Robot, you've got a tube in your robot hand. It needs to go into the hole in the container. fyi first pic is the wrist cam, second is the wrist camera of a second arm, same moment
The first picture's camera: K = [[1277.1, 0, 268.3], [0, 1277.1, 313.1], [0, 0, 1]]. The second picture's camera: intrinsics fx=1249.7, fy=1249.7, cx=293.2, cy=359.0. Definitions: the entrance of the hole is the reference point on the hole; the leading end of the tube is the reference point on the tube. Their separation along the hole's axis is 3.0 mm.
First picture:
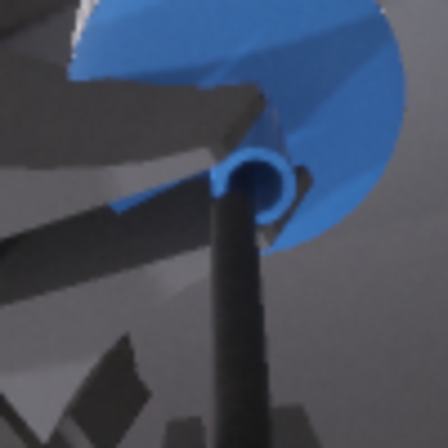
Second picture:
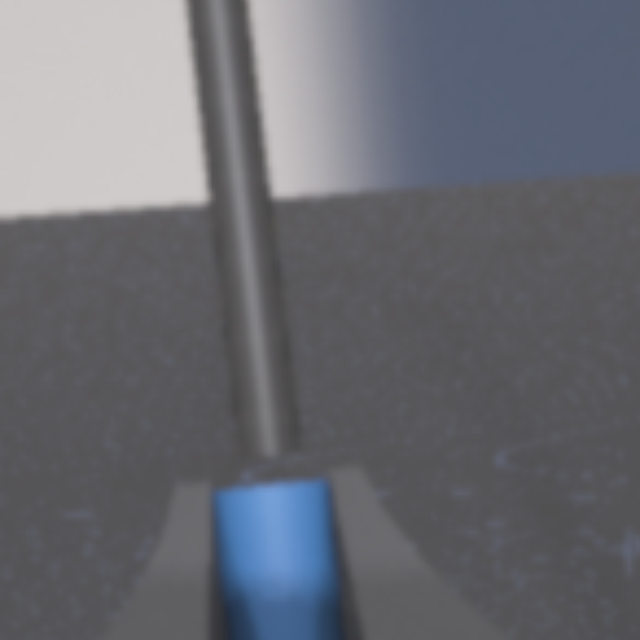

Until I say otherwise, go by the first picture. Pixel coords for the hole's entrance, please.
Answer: [254, 187]
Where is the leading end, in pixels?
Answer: [233, 210]
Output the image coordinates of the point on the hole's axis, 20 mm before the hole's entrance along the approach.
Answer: [267, 248]
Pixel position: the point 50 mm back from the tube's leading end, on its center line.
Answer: [241, 406]
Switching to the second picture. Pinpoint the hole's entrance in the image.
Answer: [270, 486]
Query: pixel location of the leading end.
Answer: [270, 455]
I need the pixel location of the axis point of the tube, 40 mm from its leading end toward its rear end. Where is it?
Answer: [223, 60]
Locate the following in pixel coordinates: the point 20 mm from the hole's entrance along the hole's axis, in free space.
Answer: [250, 293]
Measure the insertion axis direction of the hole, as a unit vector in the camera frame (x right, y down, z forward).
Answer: [0.10, 0.99, -0.10]
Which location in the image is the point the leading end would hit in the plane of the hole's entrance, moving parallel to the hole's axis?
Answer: [273, 485]
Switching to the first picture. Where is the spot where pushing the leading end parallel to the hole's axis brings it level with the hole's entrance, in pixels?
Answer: [232, 202]
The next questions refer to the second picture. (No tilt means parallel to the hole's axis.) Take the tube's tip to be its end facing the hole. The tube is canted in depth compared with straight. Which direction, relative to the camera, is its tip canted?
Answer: Away from the camera
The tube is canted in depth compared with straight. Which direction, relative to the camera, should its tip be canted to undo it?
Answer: Toward the camera
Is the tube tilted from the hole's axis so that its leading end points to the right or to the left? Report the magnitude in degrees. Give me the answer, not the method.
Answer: Right, 1°
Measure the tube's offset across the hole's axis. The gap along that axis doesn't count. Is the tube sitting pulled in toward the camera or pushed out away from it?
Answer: Pulled in toward the camera, 4.0 mm.
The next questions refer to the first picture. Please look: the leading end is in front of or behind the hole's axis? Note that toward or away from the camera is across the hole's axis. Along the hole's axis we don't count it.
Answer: Behind
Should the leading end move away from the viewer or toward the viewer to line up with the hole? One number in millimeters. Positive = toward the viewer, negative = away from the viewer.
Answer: 1.7
